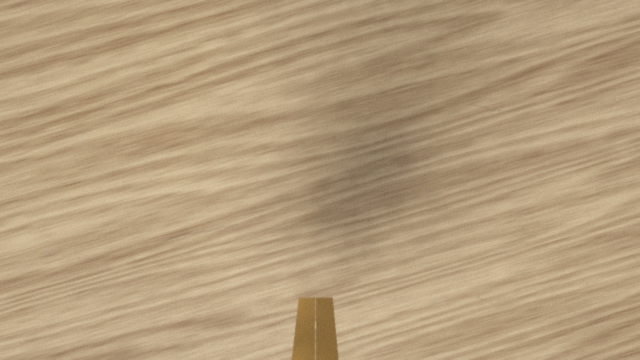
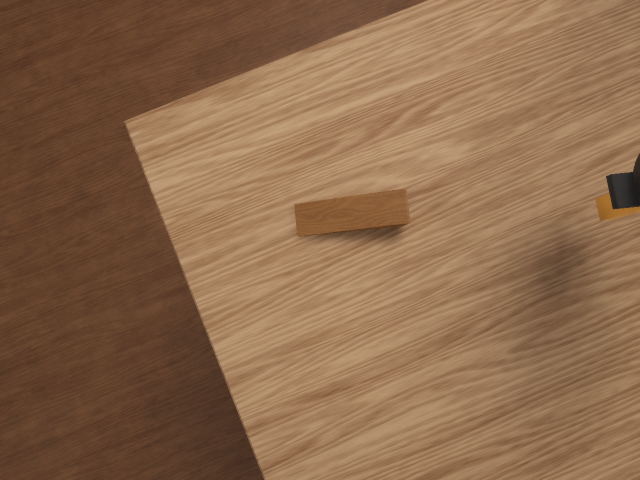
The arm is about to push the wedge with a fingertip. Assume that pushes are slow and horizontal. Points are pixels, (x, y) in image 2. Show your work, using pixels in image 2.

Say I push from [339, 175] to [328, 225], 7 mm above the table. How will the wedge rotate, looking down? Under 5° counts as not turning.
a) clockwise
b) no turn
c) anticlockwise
Center of mass: [364, 212]
Looking along the push, its line passes 31 mm right of the center of mass.
Pushing on the right turns it counterclockwise.
Answer: c
